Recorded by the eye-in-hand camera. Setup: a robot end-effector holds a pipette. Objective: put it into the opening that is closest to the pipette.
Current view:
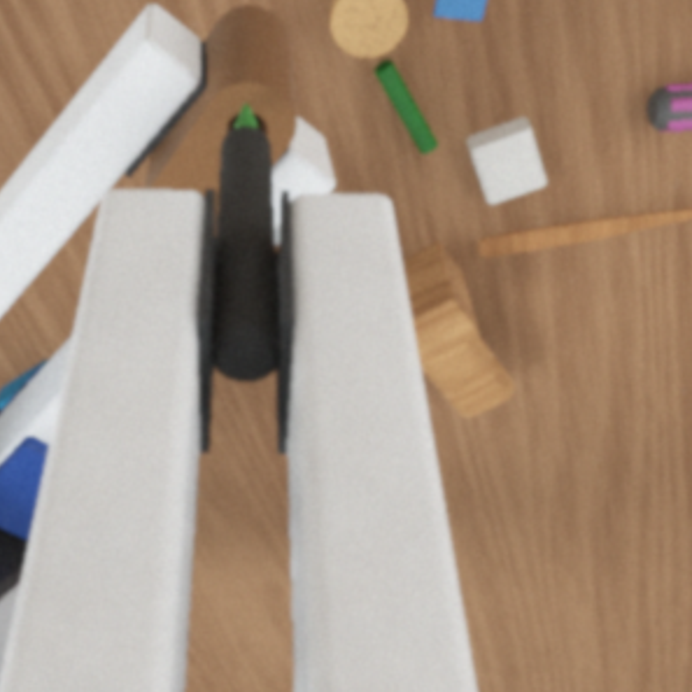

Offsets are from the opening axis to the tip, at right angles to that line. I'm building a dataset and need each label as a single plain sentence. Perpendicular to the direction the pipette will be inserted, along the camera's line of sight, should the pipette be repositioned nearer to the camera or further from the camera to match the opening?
It should be repositioned further from the camera.
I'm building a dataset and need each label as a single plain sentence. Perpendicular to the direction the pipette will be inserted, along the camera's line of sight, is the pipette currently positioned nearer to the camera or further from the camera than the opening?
It is positioned nearer to the camera.
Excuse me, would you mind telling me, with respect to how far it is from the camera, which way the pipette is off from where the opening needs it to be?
Too near the camera
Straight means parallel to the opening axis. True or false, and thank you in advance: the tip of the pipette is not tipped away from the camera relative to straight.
False
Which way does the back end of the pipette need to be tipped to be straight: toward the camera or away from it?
The back end needs to be tipped away from the camera.
